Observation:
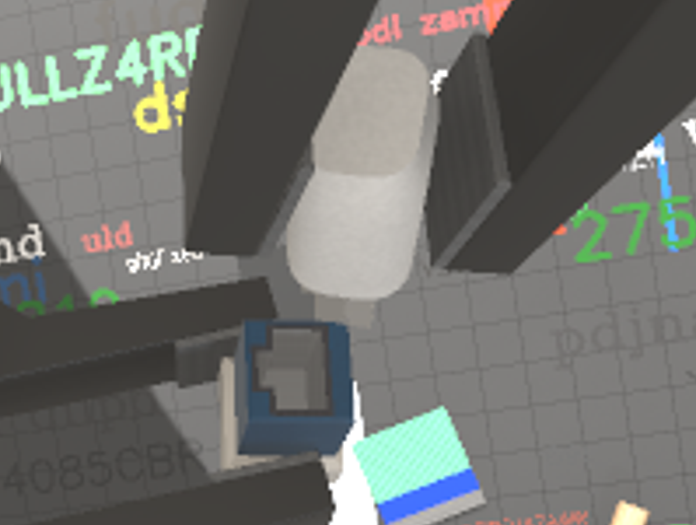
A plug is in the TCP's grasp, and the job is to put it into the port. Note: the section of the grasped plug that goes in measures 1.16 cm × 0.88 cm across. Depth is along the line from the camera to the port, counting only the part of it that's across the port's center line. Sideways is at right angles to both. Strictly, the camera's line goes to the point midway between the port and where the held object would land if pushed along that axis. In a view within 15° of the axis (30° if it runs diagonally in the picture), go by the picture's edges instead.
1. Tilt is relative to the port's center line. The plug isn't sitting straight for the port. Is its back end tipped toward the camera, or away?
Toward
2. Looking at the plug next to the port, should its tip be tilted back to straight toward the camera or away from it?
Its tip should be tilted back toward the camera.
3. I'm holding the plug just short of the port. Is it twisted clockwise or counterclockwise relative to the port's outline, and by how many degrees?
Clockwise, 13 degrees.
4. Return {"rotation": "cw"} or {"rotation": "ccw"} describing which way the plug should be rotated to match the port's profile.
{"rotation": "ccw"}
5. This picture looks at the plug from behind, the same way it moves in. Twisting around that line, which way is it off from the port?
Clockwise.
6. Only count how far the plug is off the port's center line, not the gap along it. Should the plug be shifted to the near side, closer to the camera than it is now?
Yes
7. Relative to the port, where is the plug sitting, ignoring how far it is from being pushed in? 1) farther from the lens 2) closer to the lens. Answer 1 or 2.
1
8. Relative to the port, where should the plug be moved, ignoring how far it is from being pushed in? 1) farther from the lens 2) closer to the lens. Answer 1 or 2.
2
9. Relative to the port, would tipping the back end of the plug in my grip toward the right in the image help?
Yes
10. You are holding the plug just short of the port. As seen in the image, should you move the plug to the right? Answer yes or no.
No
